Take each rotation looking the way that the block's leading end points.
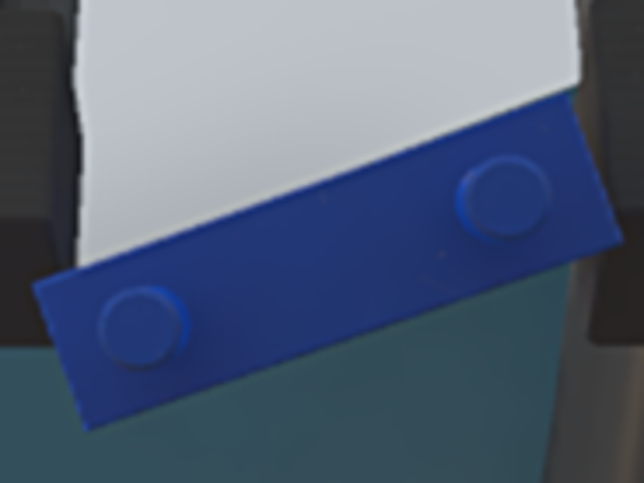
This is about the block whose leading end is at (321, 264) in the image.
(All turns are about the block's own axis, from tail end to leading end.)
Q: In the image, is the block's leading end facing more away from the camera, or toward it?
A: toward

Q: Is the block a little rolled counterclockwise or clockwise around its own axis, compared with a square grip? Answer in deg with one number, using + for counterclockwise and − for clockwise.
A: -19.3

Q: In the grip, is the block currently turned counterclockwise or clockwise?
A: clockwise
